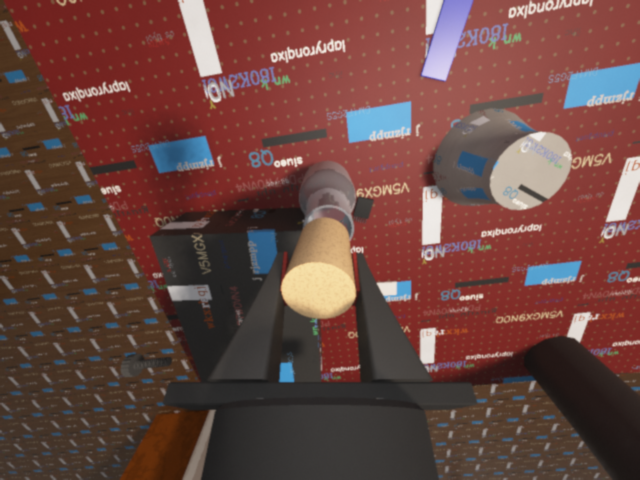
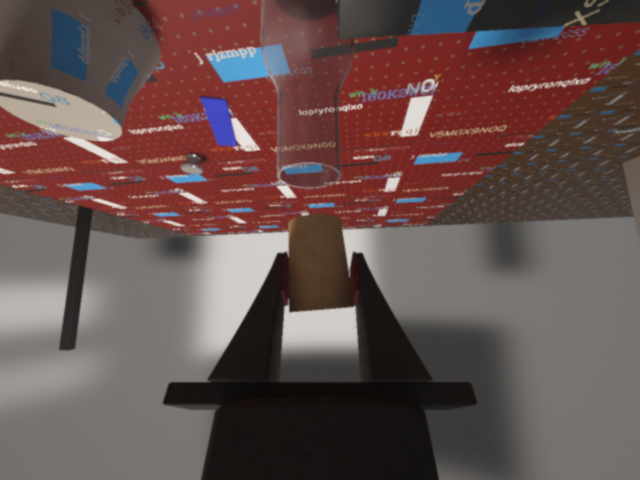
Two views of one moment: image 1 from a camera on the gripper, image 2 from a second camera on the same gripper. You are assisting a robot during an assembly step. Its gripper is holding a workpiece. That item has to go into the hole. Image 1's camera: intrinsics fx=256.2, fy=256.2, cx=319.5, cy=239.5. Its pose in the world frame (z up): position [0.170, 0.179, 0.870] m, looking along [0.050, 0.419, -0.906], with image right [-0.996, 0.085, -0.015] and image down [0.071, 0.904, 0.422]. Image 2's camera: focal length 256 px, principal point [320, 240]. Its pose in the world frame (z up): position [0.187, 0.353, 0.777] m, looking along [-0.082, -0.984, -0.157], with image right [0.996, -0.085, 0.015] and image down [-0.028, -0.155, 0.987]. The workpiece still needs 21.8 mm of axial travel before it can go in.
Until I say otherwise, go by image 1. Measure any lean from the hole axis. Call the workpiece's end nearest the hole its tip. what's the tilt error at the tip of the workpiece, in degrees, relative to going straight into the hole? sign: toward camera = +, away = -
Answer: +6°
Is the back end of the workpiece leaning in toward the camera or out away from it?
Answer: away
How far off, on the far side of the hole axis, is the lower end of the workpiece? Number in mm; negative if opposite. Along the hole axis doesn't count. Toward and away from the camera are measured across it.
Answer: -3.6
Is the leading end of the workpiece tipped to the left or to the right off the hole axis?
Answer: right
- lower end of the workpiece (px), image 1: [324, 239]
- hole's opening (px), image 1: [328, 229]
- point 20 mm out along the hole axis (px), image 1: [329, 244]
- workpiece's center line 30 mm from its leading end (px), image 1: [320, 276]
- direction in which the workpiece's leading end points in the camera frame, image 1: [0.08, -0.51, 0.85]
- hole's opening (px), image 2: [309, 177]
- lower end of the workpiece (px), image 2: [314, 223]
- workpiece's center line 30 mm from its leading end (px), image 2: [319, 286]
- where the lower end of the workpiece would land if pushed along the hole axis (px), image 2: [314, 179]
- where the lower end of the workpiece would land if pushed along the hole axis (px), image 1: [324, 224]
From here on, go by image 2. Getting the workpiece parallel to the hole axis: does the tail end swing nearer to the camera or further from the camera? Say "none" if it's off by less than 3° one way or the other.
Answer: further
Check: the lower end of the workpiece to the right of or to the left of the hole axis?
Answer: right
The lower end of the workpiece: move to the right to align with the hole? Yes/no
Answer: no
